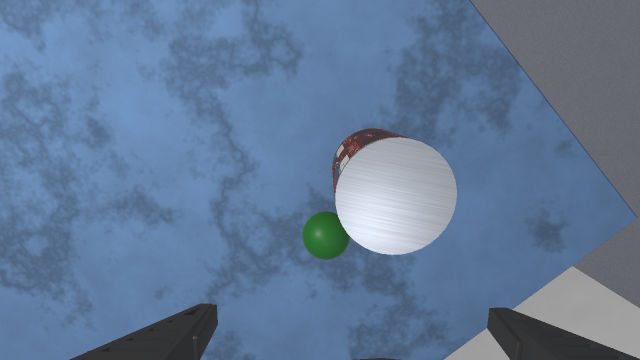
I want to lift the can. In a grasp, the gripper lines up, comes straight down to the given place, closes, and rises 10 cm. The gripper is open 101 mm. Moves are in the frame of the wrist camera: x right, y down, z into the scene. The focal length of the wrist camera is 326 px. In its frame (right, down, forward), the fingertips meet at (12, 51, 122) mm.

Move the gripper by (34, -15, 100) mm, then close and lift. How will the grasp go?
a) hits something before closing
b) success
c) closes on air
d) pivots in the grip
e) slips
e

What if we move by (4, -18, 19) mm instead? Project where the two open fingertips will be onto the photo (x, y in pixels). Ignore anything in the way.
(239, 255) and (473, 258)

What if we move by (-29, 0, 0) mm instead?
(141, 314) and (409, 317)

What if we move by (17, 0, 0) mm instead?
(263, 314) and (534, 317)

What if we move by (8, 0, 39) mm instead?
(257, 282) and (462, 285)
